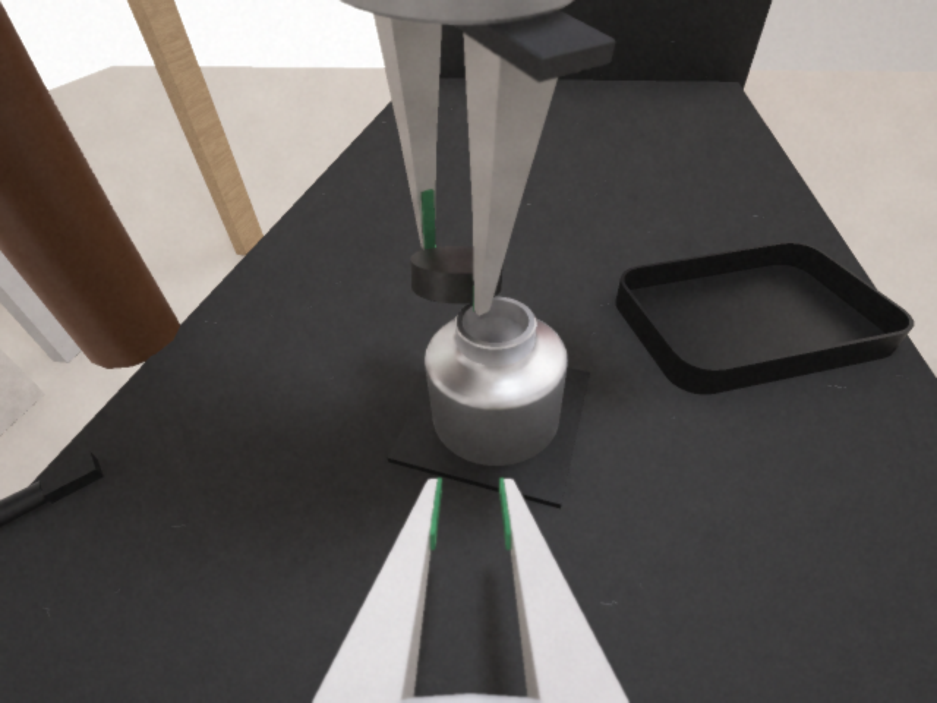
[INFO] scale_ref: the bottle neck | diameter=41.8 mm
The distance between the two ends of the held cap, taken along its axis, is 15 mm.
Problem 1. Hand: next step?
Tilt the held cap's back end 4° left and 16° towards the camera, pivoting on its lower end. Shift the held cap 19.4 mm right and 16.7 mm towards the camera. Then slide it straight on.
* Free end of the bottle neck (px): (495, 320)
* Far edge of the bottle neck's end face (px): (493, 296)
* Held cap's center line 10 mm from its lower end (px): (456, 268)
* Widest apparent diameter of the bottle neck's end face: 78 px
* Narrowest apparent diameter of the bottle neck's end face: 50 px
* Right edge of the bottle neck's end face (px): (534, 318)
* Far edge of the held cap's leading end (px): (456, 273)
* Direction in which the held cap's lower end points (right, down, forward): [-0.03, 0.88, 0.48]
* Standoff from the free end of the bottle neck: 9.6 mm
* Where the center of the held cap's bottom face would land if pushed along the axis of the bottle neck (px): (457, 301)
